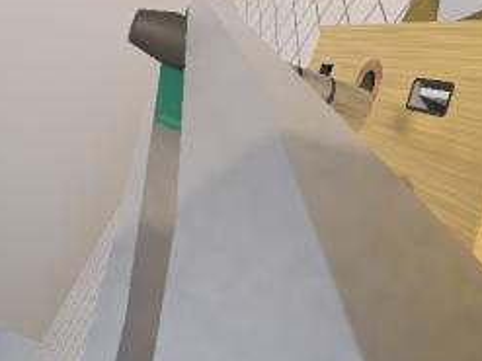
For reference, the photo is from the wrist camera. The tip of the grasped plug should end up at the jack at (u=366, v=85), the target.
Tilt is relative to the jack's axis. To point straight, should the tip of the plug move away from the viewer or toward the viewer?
toward
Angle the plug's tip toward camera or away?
toward
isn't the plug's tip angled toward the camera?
no
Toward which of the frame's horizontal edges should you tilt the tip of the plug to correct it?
Toward the bottom edge
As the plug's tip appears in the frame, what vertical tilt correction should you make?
Tip tilted down
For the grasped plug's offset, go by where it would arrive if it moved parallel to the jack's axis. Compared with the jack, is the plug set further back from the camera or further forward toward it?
Further forward
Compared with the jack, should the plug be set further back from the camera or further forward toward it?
Further back
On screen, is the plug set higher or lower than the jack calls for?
lower
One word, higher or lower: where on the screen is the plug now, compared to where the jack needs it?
lower
